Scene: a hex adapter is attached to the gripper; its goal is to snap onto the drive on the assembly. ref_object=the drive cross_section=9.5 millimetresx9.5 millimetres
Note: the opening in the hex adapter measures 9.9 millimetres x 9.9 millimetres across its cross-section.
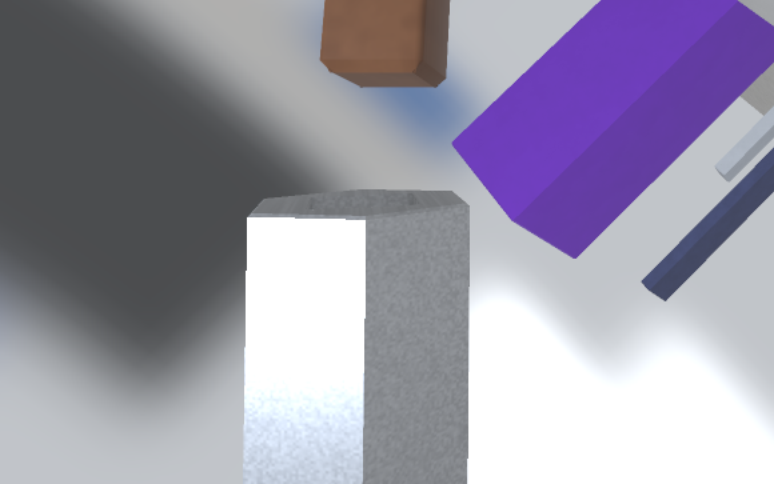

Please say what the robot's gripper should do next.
Swing the hex adapter's rear end 3° left and 9° closer to the camera, pivoting on its leading end. Turn it 21° counterclockwise, as seen from its rear end. Shift the hex adapter 1 mm right and 4 mm closer to the camera. Then guide it straight on.
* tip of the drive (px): [385, 80]
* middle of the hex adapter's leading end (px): [363, 200]
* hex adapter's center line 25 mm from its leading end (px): [360, 459]
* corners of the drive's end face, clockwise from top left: [328, 72], [414, 72], [437, 88], [360, 88]
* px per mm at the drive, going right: 10.9
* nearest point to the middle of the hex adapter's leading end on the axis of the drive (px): [378, 199]
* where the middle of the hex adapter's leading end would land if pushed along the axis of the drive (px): [371, 86]
